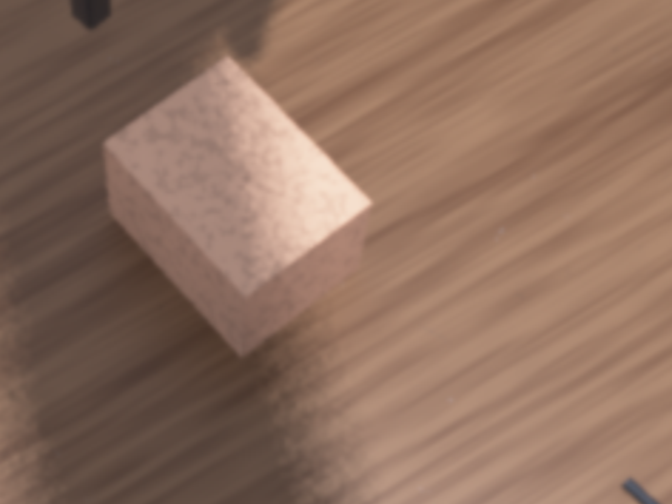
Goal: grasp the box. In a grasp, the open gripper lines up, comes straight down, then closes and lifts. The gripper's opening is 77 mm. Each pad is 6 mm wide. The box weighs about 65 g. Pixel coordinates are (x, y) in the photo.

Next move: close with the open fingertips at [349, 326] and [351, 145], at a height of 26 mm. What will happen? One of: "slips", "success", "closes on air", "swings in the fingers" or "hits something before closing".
slips
